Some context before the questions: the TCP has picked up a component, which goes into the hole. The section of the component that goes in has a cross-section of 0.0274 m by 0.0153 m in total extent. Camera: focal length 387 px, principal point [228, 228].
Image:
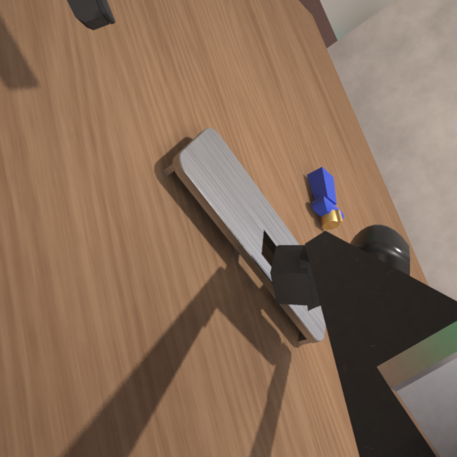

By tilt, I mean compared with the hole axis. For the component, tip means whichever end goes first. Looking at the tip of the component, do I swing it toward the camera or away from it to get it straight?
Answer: Away
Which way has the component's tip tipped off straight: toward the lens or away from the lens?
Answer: Toward the lens, by 12°.
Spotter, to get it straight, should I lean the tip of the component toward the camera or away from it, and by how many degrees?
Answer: Away from the camera, 12°
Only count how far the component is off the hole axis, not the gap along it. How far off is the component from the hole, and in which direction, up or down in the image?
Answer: 9.3 mm down
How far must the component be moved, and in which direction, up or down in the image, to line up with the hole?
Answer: 9.3 mm up
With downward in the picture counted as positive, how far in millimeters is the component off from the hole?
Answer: +9.3 mm
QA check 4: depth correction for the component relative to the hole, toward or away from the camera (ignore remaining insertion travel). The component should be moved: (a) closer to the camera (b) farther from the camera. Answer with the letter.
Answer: b
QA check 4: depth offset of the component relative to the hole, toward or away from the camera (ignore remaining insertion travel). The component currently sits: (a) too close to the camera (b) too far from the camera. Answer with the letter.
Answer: a
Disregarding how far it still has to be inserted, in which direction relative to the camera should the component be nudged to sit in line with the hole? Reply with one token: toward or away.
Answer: away
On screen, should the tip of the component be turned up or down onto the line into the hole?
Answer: down
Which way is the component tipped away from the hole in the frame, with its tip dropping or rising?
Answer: rising
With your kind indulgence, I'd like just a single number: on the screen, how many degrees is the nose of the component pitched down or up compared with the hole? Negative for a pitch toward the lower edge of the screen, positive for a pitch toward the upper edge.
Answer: +22°
